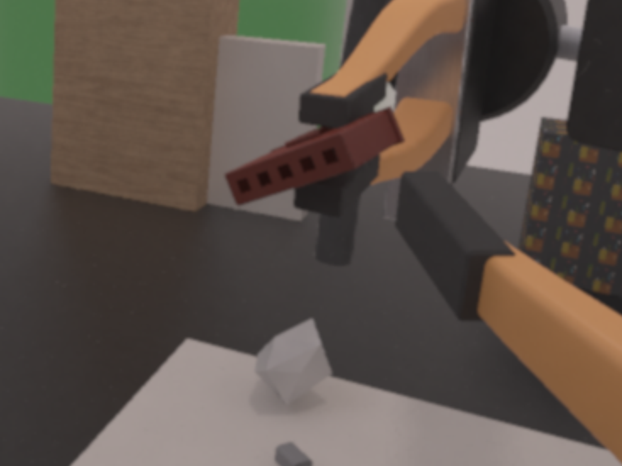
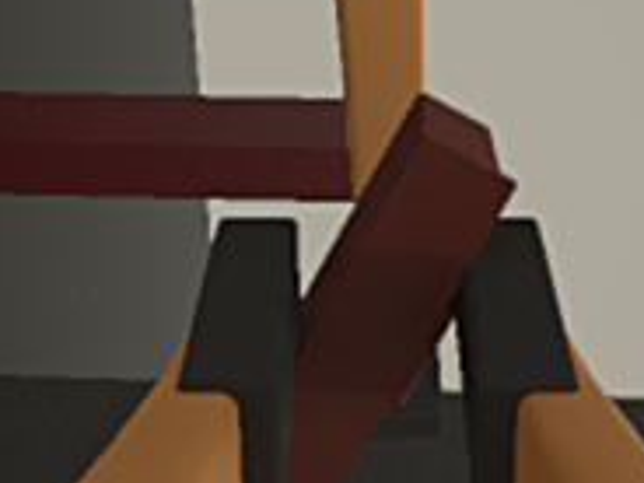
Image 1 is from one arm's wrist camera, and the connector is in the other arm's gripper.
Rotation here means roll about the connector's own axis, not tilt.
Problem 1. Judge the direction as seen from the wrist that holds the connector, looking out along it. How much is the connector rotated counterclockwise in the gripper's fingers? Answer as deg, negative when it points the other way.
-29
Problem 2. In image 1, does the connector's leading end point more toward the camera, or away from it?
Toward
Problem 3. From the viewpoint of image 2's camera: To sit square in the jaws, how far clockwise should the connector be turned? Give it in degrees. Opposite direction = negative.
-29
